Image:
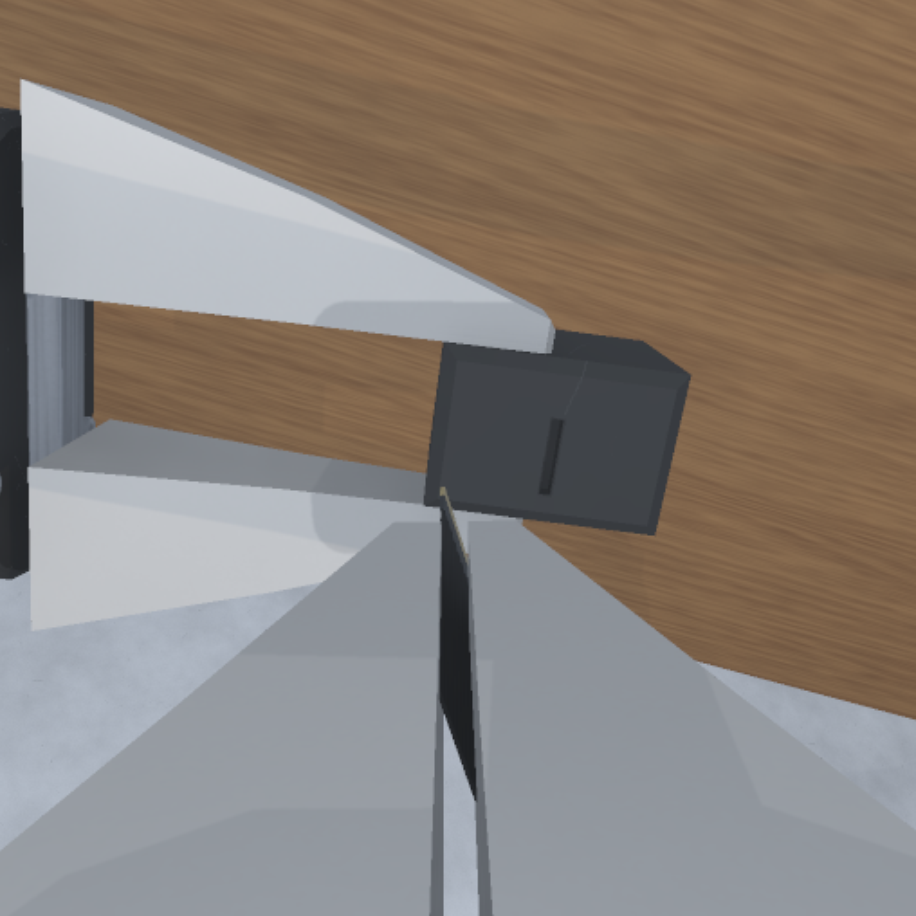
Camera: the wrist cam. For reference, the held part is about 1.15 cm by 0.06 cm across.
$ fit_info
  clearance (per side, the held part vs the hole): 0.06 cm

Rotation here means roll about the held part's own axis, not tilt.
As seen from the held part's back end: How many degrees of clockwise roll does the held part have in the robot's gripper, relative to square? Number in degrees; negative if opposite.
-16.1
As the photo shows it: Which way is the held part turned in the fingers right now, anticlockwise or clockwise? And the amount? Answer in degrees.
16.1° anticlockwise
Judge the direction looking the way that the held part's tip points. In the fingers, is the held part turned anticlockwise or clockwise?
Anticlockwise
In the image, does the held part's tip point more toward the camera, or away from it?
Away
